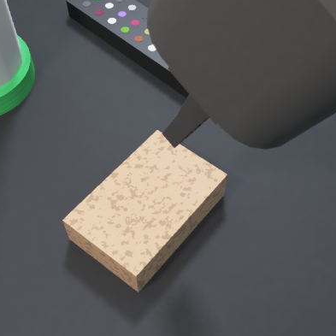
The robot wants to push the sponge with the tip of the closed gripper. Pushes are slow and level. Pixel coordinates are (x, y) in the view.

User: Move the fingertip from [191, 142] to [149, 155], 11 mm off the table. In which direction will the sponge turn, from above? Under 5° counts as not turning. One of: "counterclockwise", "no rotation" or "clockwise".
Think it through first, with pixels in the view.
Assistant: In the view, it goes mostly left.
The center of mass is at [148, 206].
The push's line passes above the center of mass.
Pushing left, above the center of mass, turns it counterclockwise.
Answer: counterclockwise
